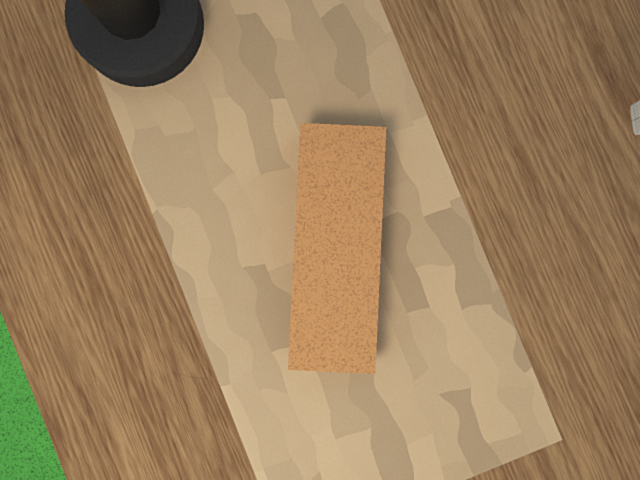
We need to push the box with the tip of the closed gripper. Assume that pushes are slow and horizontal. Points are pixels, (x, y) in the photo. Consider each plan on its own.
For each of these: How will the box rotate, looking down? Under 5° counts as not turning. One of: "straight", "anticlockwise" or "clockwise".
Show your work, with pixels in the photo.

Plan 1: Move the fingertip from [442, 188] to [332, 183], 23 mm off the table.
Center of mass: [336, 247]
Looking along the push, its line passes 42 mm right of the center of mass.
Pushing on the right turns it counterclockwise.
Answer: anticlockwise

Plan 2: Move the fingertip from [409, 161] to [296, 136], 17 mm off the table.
Center of mass: [336, 247]
Looking along the push, its line passes 67 mm right of the center of mass.
Pushing on the right turns it counterclockwise.
Answer: anticlockwise

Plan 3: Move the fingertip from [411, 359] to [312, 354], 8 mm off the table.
Center of mass: [336, 247]
Looking along the push, its line passes 73 mm left of the center of mass.
Pushing on the left turns it clockwise.
Answer: clockwise

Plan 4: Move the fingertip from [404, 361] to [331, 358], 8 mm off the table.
Center of mass: [336, 247]
Looking along the push, its line passes 75 mm left of the center of mass.
Pushing on the left turns it clockwise.
Answer: clockwise

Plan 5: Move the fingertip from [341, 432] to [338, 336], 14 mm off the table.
Center of mass: [336, 247]
The line of the push goes through the center of mass.
That leaves almost no lever to turn it.
Answer: straight

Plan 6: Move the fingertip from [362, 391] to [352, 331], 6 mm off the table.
Center of mass: [336, 247]
Looking along the push, its line passes 1 mm right of the center of mass.
That leaves almost no lever to turn it.
Answer: straight

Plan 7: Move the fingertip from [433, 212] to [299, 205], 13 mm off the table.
Center of mass: [336, 247]
Looking along the push, its line passes 27 mm right of the center of mass.
Pushing on the right turns it counterclockwise.
Answer: anticlockwise

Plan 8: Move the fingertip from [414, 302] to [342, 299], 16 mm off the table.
Center of mass: [336, 247]
Looking along the push, its line passes 34 mm left of the center of mass.
Pushing on the left turns it clockwise.
Answer: clockwise
